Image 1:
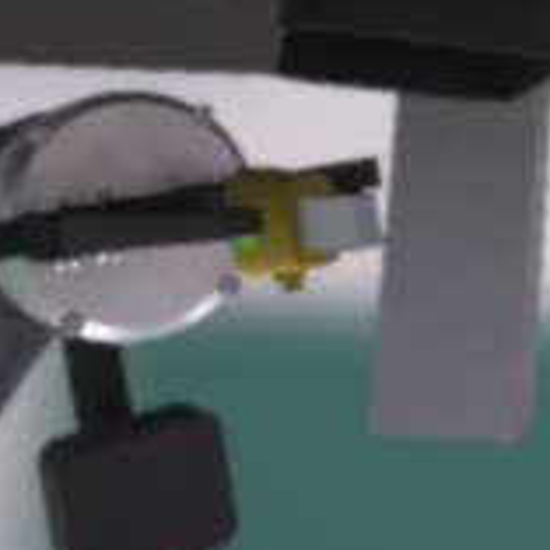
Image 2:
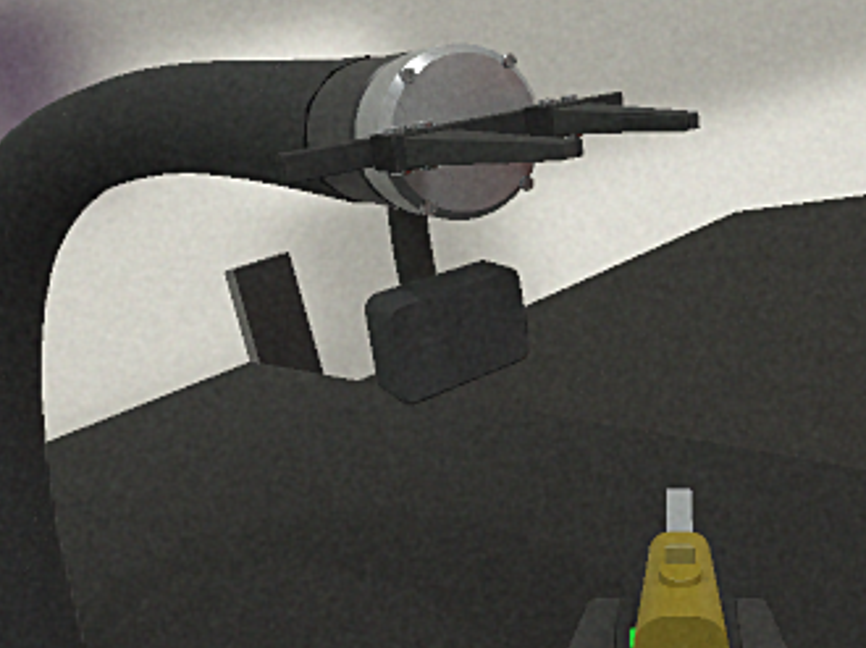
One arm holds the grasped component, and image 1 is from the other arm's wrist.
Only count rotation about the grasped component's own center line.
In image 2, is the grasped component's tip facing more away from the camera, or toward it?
Away
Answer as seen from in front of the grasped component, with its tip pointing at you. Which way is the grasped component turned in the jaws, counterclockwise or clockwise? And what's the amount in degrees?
0 deg
